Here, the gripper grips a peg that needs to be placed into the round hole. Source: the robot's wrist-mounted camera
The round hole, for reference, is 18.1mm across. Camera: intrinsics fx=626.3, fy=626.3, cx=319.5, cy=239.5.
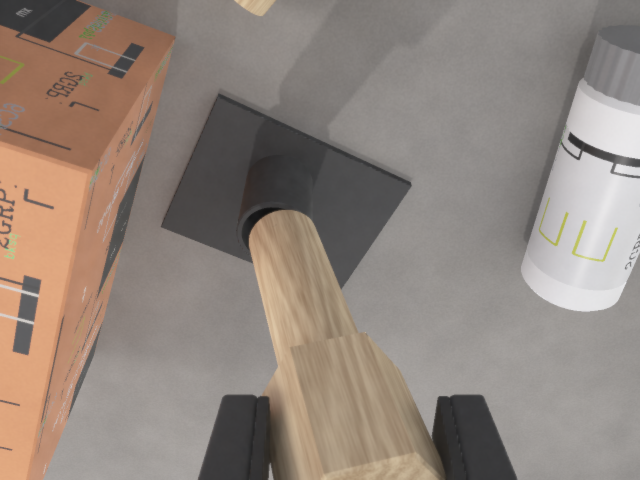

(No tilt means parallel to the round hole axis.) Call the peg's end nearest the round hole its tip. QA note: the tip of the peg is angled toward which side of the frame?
Left

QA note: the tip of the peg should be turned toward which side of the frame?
Right

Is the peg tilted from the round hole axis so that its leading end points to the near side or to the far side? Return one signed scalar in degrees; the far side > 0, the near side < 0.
+2

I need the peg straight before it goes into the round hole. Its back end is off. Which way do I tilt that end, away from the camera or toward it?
Away from the camera.

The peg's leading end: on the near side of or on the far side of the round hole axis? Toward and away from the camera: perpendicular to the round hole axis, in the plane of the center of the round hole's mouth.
near side

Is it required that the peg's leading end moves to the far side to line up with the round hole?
yes
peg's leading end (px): (283, 239)
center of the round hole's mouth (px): (274, 234)
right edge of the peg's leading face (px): (316, 238)
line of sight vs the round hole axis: 35°
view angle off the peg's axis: 35°
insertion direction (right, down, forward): [0.00, -0.57, 0.82]
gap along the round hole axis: 10 mm
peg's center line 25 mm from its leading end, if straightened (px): (277, 302)
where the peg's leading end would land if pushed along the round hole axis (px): (284, 217)
